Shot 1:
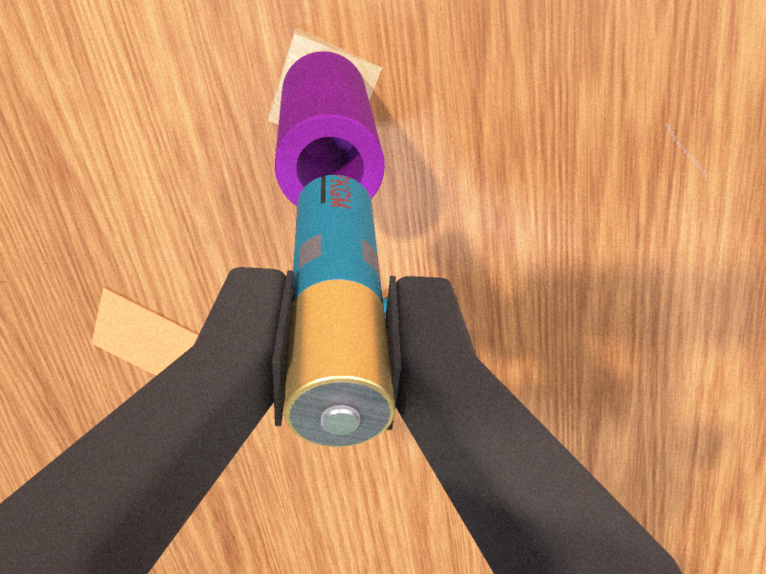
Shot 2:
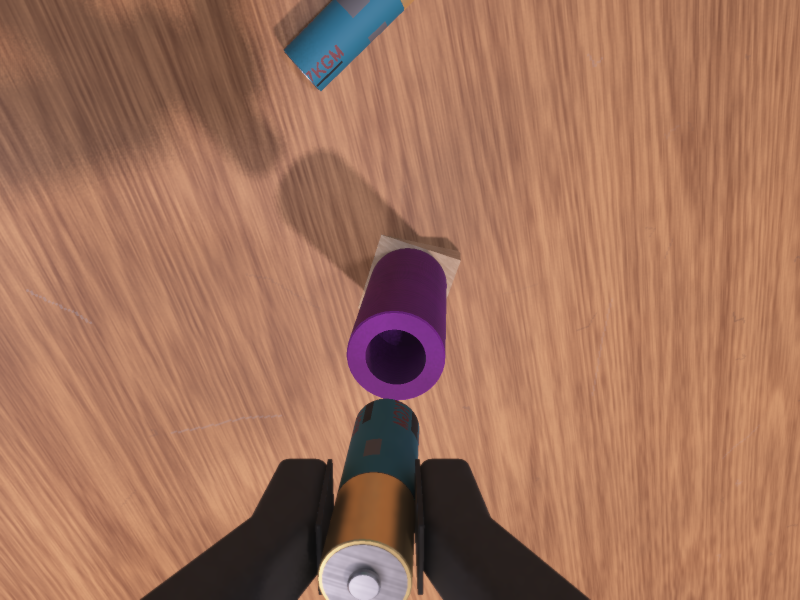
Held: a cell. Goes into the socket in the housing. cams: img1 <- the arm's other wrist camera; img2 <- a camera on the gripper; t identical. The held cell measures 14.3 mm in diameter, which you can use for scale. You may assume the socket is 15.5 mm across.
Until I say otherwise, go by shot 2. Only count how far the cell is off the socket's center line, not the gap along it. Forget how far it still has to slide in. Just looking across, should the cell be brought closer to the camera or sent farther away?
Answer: closer
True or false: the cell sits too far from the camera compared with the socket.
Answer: True
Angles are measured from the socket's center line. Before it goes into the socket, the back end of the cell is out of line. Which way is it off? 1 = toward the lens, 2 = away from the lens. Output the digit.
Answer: 1
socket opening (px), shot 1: (330, 169)
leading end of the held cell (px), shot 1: (334, 207)
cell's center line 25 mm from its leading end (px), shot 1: (336, 291)
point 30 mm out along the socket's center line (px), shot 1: (335, 233)
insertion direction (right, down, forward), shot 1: [-0.10, -0.57, 0.81]
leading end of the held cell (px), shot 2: (387, 427)
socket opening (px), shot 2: (395, 357)
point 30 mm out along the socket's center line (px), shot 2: (384, 419)
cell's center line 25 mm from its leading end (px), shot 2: (378, 489)
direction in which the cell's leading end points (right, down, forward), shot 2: [0.05, -0.29, 0.96]
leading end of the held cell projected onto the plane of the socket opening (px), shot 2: (396, 371)
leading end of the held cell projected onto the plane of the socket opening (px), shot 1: (330, 152)
